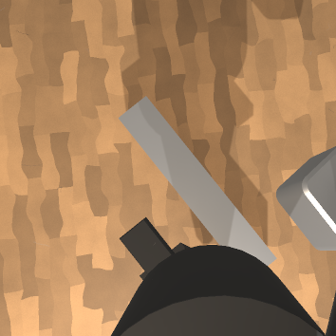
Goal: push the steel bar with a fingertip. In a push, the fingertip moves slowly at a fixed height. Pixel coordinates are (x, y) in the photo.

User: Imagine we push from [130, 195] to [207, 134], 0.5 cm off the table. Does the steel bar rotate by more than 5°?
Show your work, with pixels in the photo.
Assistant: In the photo, it goes mostly right.
The center of mass is at [197, 187].
The push's line passes above the center of mass.
Pushing right, above the center of mass, turns it clockwise.
Answer: Yes.
